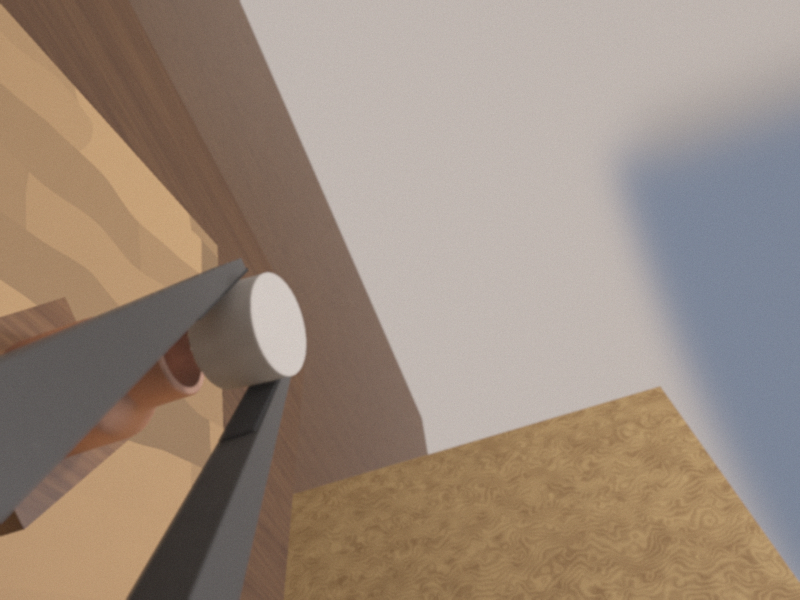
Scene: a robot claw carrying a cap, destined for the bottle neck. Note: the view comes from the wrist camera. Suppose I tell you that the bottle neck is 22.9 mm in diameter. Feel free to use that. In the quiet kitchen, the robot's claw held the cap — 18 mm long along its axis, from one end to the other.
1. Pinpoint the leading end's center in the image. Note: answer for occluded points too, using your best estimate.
(220, 339)
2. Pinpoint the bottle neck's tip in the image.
(182, 353)
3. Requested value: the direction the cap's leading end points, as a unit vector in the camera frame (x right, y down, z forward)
[-0.94, 0.24, 0.26]
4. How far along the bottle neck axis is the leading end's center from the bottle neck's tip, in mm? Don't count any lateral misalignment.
13.2 mm
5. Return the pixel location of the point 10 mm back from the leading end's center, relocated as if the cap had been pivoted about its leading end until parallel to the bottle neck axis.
(256, 327)
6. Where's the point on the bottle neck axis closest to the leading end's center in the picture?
(227, 338)
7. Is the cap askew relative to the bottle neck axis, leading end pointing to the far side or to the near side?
Far side
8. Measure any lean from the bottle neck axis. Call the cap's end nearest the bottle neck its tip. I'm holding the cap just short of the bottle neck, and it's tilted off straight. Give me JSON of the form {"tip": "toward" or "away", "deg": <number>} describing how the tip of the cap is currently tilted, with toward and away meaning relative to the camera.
{"tip": "away", "deg": 9}
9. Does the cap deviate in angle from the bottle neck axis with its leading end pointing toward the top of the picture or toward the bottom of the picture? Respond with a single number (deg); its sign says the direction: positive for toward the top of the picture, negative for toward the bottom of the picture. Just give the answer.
3
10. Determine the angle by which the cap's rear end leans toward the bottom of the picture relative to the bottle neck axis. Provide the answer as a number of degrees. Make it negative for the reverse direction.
3
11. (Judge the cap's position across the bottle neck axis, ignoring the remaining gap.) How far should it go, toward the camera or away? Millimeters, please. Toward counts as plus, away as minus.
-3.9 mm
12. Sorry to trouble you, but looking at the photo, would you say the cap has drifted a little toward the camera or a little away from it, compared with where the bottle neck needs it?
toward
